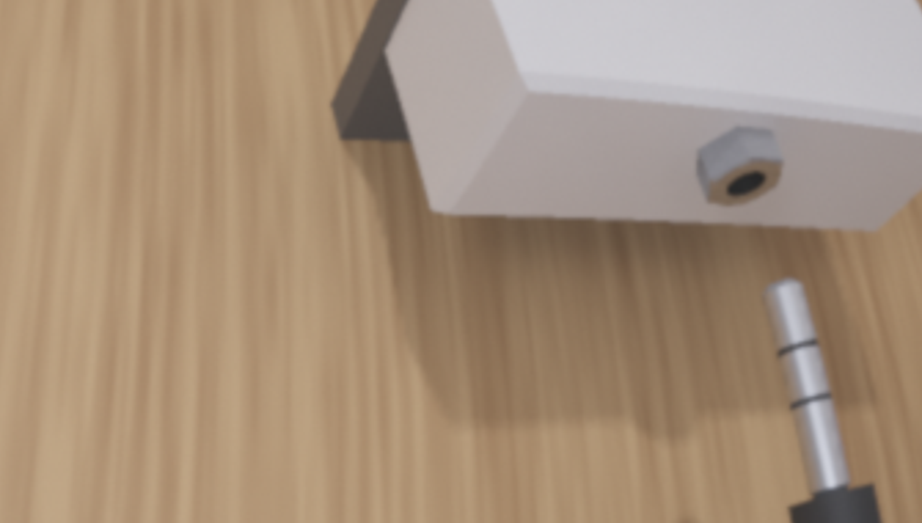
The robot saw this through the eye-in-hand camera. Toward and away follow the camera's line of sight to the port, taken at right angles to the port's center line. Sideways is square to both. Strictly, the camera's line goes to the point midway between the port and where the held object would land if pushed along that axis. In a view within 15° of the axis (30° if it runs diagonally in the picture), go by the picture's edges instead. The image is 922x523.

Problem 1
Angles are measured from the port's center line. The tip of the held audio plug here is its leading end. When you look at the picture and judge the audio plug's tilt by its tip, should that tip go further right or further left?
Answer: The tip should go further left.

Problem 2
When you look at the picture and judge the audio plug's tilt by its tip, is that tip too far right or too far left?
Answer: The tip is too far right.

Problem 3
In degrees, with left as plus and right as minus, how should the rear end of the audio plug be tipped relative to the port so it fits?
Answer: -3.3°

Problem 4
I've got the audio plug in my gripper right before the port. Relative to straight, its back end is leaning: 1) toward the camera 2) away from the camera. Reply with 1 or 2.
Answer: 2

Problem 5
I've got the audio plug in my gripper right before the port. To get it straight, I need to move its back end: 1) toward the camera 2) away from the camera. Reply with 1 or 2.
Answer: 1

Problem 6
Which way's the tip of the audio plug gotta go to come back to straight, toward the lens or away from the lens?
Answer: Away
